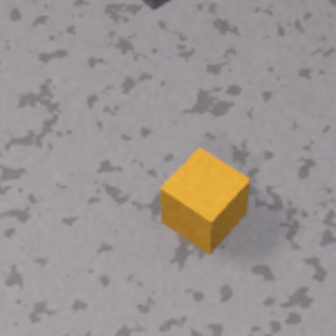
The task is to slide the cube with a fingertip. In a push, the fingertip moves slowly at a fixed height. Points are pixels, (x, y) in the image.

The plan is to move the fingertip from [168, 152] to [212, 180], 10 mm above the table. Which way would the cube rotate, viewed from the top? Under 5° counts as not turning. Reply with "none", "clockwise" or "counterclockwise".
clockwise
